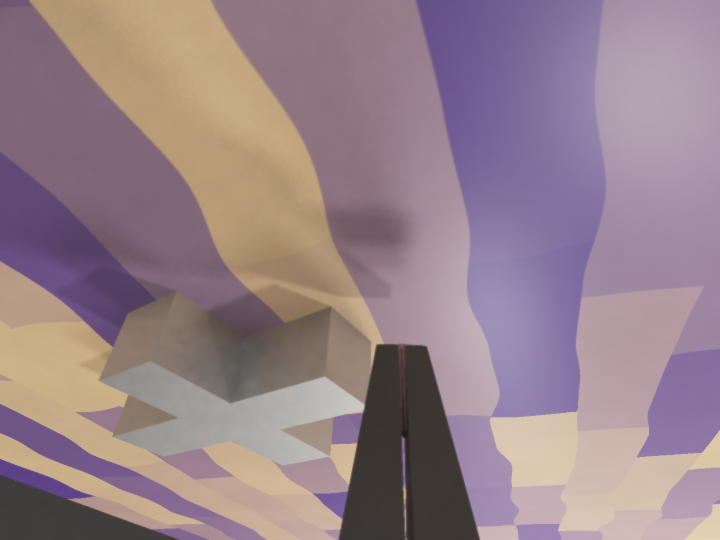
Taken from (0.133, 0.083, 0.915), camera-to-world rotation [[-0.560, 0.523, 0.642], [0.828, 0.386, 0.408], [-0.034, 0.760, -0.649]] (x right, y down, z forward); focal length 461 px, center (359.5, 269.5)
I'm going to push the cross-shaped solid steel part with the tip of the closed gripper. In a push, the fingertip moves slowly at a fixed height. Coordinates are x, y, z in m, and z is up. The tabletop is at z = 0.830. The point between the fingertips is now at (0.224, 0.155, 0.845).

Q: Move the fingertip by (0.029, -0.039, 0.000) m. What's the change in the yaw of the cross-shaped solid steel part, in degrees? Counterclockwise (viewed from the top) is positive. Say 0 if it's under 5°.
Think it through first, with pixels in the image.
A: The push goes from (400, 348) to (234, 347).
In the image, it goes mostly left.
The center of mass is at (237, 390). Projected to the push's height, it's at (235, 398).
The push's line passes above the center of mass.
Pushing left, above the center of mass, turns it counterclockwise.
Answer: 29

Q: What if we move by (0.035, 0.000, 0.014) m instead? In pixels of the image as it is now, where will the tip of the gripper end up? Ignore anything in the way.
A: (334, 433)

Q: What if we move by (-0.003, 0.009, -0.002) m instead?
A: (431, 349)

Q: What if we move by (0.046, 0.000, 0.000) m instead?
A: (320, 402)
